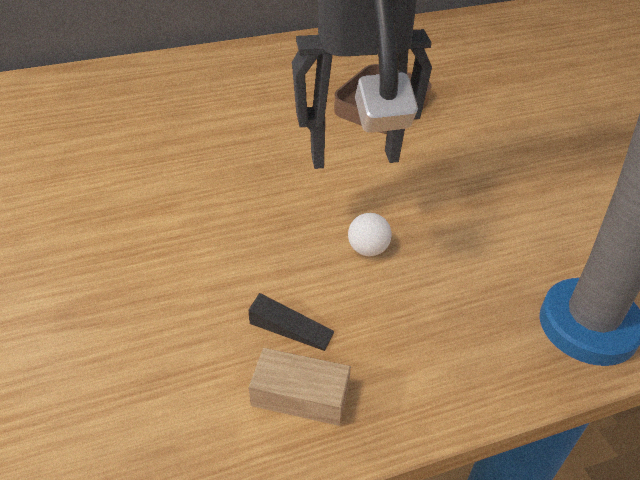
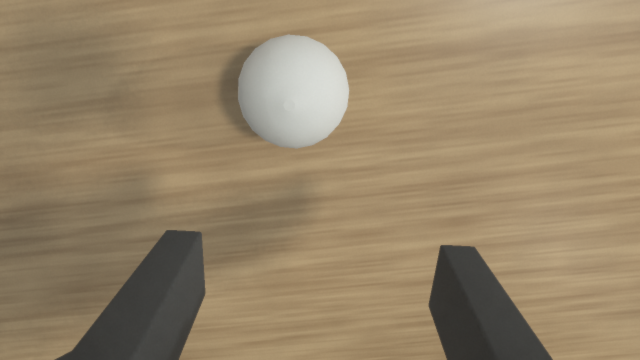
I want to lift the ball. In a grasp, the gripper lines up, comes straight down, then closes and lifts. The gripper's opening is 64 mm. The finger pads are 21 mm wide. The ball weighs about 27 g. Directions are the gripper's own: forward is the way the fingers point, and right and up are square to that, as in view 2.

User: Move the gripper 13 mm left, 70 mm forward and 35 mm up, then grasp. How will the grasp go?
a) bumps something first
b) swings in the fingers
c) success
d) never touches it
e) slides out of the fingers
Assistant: c

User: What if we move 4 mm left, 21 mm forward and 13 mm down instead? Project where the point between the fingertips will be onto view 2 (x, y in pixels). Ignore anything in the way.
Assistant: (306, 264)
